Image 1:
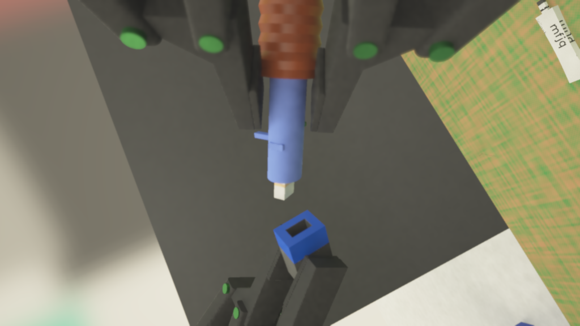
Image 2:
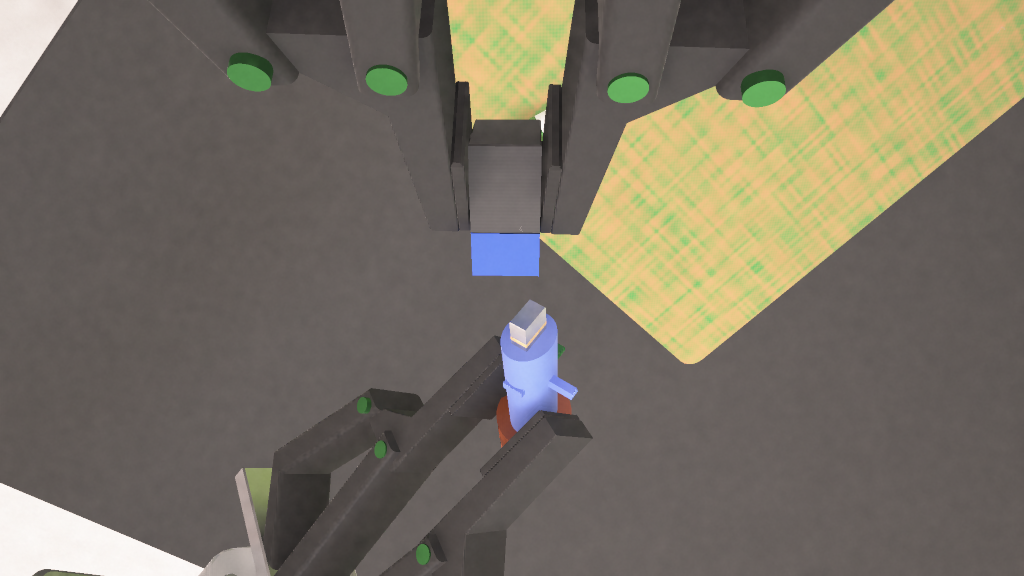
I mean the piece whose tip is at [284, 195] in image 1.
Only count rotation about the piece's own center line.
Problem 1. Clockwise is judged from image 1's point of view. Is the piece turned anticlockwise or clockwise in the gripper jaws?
Clockwise
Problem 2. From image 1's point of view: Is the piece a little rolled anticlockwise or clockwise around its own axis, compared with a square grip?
Clockwise
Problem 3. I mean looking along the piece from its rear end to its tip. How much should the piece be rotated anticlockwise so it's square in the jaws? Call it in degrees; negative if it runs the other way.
26.5
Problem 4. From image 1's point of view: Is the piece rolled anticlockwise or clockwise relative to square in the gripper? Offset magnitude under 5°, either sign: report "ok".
Clockwise
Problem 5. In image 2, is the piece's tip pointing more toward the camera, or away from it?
Toward
